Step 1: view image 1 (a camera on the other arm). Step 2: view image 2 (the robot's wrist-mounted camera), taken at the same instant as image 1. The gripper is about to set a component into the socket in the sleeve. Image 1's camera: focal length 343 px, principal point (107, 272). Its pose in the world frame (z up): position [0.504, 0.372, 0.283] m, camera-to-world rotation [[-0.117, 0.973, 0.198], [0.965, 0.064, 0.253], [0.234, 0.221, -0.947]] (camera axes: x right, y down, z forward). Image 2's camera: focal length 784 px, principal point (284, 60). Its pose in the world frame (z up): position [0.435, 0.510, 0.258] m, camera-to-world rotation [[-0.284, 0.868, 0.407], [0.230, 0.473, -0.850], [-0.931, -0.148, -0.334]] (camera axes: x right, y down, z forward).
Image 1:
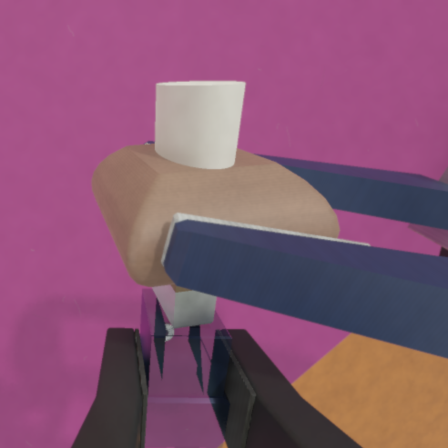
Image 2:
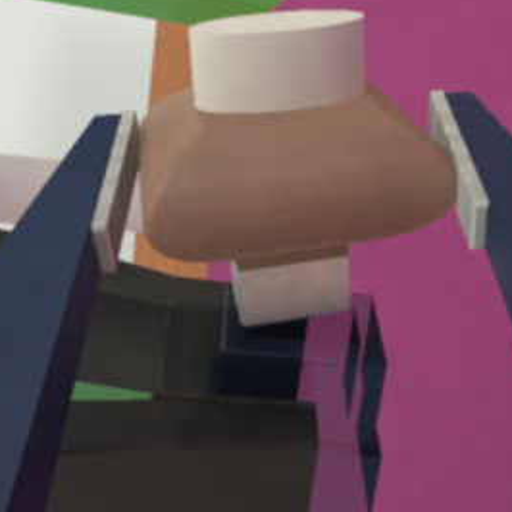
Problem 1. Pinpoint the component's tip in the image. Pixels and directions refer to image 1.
(179, 304)
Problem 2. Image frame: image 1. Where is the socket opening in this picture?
(181, 309)
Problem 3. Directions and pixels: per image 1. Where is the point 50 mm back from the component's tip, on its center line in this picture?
(195, 86)
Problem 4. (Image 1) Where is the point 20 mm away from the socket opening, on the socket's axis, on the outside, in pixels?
(187, 237)
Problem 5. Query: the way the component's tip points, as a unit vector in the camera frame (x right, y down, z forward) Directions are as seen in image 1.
[0.05, 0.86, 0.50]
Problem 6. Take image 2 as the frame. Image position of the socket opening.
(302, 320)
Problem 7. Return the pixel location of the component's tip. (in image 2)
(290, 303)
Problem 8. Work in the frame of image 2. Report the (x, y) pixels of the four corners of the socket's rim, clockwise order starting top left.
(247, 297), (354, 305), (361, 344), (245, 336)
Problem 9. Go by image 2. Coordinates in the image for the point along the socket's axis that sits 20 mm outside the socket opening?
(315, 219)
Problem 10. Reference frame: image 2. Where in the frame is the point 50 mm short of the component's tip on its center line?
(278, 25)
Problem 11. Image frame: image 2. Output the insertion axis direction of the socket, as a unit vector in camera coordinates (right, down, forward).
[-0.11, 0.94, 0.32]
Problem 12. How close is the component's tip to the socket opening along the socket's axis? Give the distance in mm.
2.5 mm
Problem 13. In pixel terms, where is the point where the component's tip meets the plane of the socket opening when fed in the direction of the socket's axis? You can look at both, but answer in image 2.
(288, 315)
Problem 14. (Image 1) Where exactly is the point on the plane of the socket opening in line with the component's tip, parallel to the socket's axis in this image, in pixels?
(178, 313)
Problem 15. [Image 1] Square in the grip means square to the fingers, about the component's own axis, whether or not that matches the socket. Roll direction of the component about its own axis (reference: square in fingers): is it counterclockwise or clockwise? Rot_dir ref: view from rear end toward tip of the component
Counterclockwise
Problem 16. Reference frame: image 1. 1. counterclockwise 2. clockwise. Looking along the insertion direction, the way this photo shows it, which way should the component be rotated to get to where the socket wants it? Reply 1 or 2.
2
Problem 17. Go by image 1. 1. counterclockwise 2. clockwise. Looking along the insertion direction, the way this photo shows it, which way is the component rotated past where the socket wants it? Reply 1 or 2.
1
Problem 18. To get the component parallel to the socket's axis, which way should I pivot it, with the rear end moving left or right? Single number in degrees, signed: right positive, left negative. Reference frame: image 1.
1
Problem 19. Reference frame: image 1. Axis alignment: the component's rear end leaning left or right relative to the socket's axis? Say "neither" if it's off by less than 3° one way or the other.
neither
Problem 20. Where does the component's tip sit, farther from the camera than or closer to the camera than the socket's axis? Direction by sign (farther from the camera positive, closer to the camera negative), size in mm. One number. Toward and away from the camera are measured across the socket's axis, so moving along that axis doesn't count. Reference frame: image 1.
-2.5
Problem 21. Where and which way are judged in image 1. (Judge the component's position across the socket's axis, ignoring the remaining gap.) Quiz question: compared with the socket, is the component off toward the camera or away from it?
Toward it
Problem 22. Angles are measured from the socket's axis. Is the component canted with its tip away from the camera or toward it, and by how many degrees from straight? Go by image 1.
Tip away from the camera, 9°
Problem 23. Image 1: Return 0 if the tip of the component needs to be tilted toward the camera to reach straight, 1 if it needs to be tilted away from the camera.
0
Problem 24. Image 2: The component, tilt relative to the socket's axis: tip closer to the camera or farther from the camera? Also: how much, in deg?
Closer, 2°
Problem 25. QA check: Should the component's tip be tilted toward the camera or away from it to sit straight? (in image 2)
The tip should be tilted 2° away from the camera.
